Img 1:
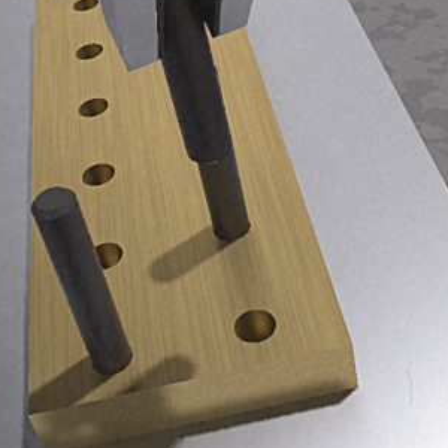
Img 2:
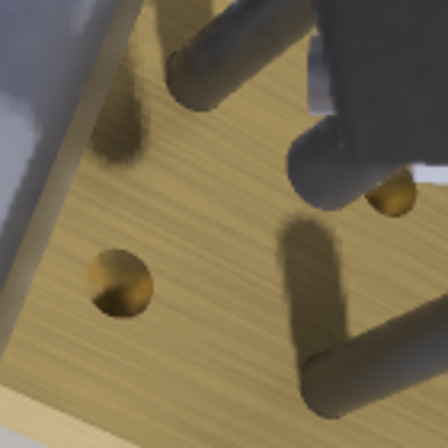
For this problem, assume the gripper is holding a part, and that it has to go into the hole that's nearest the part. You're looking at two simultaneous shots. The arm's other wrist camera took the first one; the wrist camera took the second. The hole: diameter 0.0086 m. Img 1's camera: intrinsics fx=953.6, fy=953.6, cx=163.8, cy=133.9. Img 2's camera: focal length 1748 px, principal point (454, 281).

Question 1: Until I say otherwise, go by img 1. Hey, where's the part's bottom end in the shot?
(211, 152)
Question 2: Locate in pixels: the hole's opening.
(255, 325)
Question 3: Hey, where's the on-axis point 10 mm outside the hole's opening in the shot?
(247, 292)
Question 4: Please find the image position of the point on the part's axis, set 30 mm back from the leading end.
(173, 7)
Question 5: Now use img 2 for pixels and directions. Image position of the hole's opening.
(119, 283)
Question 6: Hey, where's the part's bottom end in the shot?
(317, 174)
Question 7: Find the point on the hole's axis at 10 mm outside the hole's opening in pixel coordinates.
(153, 260)
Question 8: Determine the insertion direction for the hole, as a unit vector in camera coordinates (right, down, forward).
[-0.54, 0.26, 0.80]
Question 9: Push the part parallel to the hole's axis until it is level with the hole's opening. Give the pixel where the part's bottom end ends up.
(142, 288)
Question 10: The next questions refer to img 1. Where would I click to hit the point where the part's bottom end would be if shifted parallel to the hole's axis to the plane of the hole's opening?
(249, 316)
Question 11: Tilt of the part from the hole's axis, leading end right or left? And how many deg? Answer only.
Right, 1°
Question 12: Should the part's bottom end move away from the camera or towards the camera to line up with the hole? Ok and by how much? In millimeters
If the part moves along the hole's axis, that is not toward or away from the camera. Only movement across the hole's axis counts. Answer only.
Towards, 3 mm
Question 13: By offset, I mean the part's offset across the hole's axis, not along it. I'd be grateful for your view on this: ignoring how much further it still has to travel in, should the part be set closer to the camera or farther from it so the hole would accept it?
closer
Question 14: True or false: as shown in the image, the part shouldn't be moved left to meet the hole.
True
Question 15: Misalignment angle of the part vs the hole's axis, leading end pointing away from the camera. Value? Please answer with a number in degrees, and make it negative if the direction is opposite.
0
